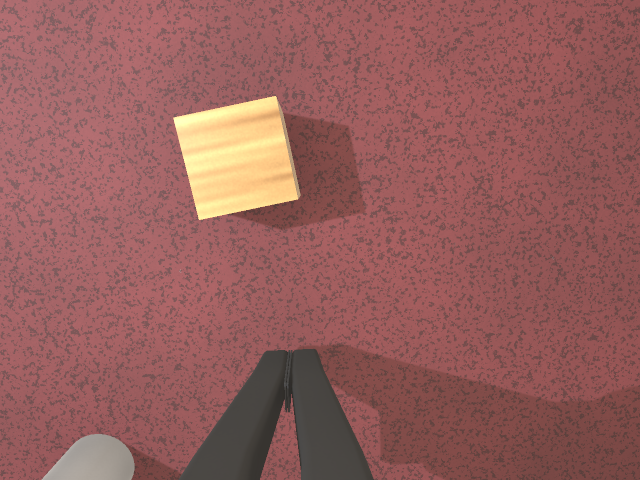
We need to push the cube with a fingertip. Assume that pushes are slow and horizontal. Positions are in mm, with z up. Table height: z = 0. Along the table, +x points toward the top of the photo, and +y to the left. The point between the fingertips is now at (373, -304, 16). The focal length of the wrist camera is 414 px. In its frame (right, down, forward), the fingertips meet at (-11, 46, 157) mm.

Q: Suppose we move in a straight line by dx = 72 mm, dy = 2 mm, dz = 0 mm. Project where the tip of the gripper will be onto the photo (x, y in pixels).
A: (283, 167)

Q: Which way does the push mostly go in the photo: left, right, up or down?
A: up

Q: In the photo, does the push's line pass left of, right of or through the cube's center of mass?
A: Right of it

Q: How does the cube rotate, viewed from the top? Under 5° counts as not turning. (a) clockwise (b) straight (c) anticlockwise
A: c

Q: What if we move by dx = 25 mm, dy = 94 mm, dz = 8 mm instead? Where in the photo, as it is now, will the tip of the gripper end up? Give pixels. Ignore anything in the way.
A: (16, 305)

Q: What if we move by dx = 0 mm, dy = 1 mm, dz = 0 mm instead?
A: (288, 362)
